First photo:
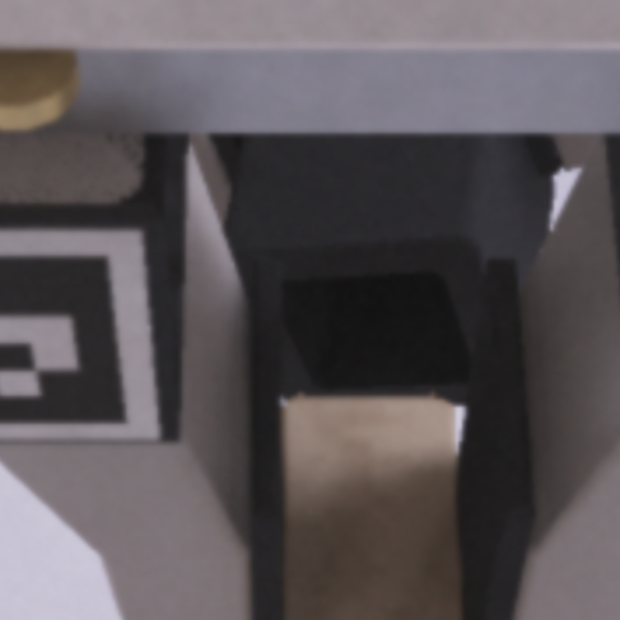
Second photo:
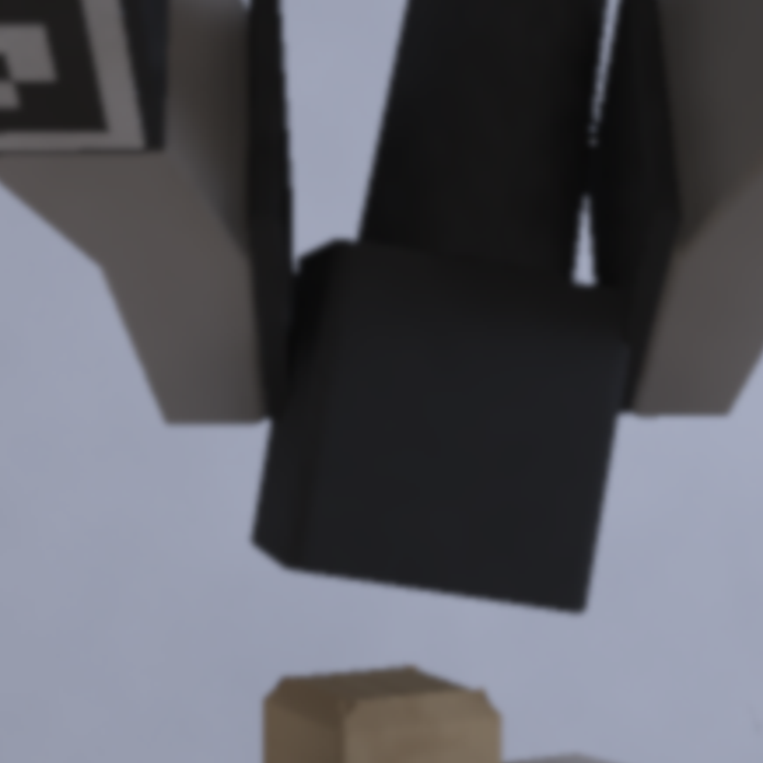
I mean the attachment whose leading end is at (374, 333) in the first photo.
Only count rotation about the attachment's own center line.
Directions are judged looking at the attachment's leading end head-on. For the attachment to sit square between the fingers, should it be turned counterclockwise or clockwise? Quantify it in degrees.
counterclockwise, 9°
